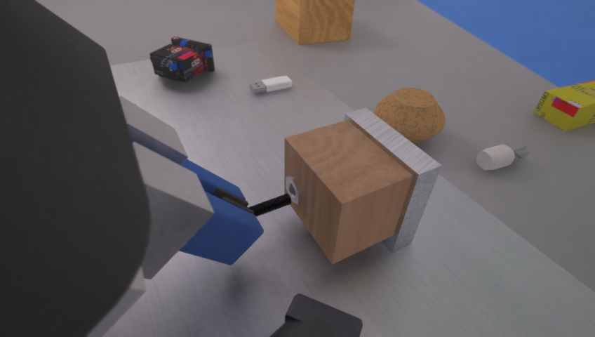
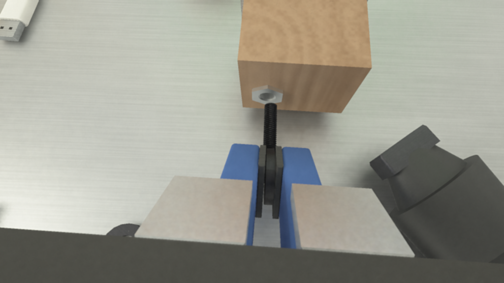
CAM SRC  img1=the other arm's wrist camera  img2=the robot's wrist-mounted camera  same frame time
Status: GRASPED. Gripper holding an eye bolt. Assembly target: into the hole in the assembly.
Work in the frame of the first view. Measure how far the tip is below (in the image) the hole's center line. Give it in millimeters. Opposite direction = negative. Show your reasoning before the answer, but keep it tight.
Tip at (289, 198), hole at (292, 190)
Gap along the axis ≈ 2.7 mm
Pushed straight in, it lands at (293, 196)
Its miss has a component of 6.6 px toward the bottom of the picture
Scale that way ≈ 1.97 px/mm
Offset = 6.6 / 1.97 = 3.4 mm
=> 3.4

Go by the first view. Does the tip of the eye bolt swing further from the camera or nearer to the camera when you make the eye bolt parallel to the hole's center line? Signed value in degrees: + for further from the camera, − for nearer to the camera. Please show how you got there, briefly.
If it were straight, the eye bolt would be seen about 71° from end-on
It's seen about 68° from end-on
Its rear end leans 71 - 68 = 3° nearer to the camera, so its tip points further from the camera
=> -3
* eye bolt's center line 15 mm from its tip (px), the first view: (262, 208)
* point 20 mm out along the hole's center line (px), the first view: (255, 203)
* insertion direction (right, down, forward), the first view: [0.87, -0.29, 0.39]
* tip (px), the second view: (270, 105)
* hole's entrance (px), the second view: (267, 97)
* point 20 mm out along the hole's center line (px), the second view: (264, 138)
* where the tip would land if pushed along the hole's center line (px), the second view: (271, 100)

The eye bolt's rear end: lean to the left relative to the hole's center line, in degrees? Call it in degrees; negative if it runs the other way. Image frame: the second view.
-2

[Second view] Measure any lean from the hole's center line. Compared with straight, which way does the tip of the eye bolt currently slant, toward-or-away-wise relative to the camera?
Away from the camera

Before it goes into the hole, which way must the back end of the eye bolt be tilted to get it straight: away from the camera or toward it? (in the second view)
The back end must be tilted 2° away from the camera.
